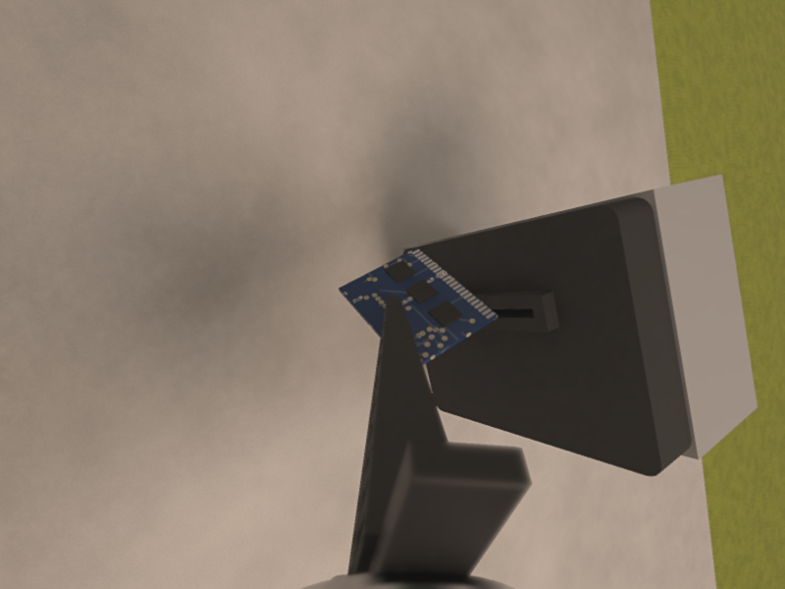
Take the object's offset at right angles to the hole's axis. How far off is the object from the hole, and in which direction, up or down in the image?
16 mm up
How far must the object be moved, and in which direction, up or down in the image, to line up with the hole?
16 mm down
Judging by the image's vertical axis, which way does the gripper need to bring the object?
Down
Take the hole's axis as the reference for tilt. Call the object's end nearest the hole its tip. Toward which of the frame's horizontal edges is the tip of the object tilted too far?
Toward the top edge
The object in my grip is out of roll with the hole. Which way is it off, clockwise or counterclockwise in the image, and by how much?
Clockwise, by 39°.
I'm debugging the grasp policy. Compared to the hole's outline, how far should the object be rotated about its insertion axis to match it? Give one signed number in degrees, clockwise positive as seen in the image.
-39°
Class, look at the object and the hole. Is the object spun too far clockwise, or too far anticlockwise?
clockwise
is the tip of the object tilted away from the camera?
no
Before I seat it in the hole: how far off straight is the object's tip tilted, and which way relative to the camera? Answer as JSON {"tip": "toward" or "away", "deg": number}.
{"tip": "toward", "deg": 10}
